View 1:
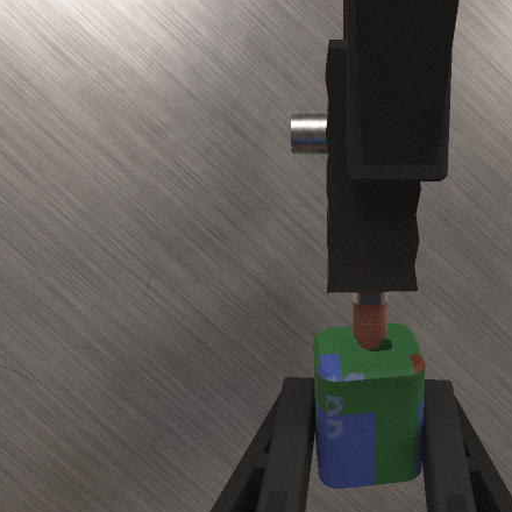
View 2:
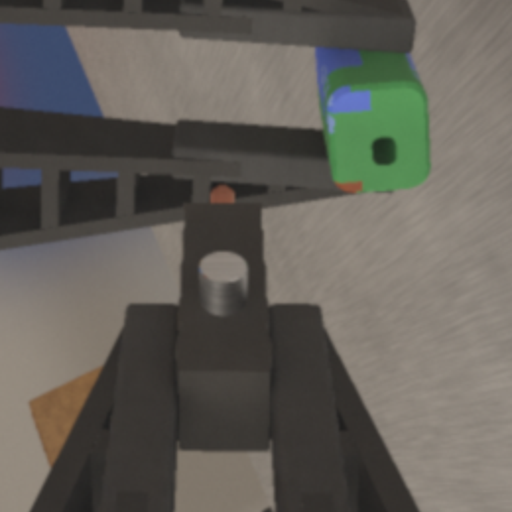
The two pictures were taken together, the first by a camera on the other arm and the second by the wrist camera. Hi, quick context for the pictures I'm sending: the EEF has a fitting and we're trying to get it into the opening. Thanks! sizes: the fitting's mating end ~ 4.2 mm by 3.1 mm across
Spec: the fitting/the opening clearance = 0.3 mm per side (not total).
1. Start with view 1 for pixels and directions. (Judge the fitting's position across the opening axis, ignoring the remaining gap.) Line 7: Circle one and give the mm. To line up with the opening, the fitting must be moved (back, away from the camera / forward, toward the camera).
Back, away from the camera, 24.0 mm
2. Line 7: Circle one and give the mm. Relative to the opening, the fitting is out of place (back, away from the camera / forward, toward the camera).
Forward, toward the camera, 24.0 mm
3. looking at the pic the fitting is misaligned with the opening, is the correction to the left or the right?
to the right
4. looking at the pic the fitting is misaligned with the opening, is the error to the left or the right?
to the left
